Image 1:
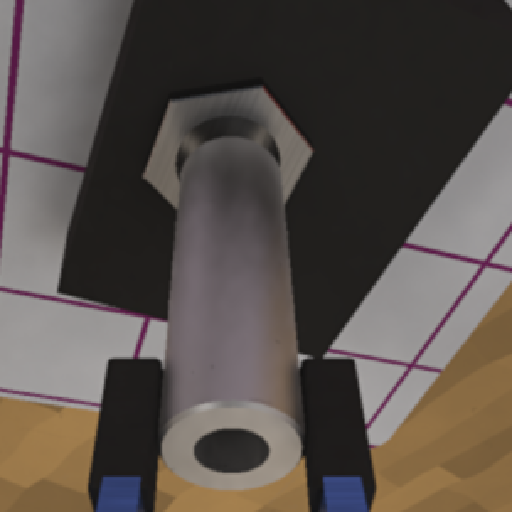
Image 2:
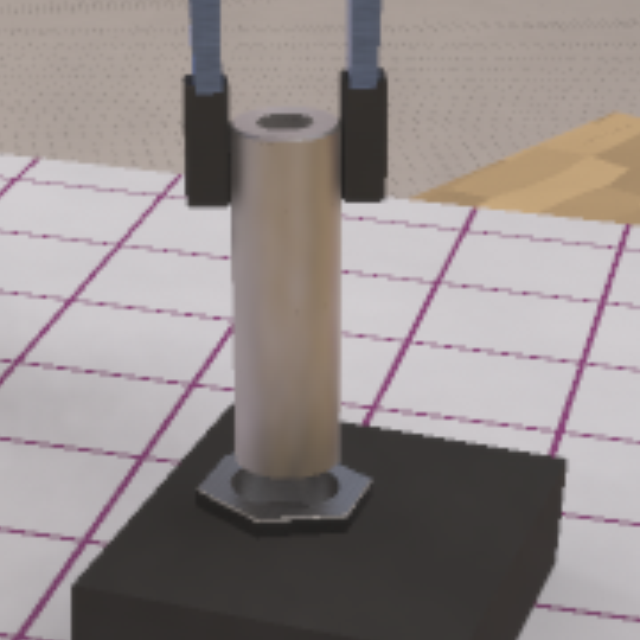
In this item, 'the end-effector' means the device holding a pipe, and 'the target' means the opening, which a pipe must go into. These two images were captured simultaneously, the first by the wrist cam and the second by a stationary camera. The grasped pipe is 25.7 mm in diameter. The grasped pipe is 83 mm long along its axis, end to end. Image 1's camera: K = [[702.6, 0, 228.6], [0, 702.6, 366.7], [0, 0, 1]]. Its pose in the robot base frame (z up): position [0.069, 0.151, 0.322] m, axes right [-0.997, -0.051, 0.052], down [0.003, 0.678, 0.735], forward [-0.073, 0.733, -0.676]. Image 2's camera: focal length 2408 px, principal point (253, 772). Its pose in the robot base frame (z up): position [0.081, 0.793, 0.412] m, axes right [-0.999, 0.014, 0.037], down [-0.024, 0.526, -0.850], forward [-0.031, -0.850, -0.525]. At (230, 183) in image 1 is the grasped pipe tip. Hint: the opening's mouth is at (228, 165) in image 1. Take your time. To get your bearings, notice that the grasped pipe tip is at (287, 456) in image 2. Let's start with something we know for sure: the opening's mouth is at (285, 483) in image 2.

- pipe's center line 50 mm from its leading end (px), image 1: (231, 320)
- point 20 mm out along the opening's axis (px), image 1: (232, 210)
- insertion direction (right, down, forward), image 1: [-0.05, -0.73, 0.68]
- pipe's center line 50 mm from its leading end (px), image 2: (286, 260)
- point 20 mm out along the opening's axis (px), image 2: (288, 408)
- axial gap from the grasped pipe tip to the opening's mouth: 8 mm
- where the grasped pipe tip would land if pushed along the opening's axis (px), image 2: (286, 484)
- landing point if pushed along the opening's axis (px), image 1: (229, 167)

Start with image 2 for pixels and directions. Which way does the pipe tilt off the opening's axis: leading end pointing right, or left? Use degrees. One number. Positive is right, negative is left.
3

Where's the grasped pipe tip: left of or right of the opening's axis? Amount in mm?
0 mm

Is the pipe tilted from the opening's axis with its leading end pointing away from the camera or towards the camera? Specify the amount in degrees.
0°

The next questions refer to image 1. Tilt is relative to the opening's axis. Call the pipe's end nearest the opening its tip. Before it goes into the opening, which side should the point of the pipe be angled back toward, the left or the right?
It should be angled back toward the left.

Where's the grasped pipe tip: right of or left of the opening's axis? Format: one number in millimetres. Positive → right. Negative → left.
0

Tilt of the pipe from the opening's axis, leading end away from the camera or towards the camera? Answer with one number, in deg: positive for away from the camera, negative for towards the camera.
0
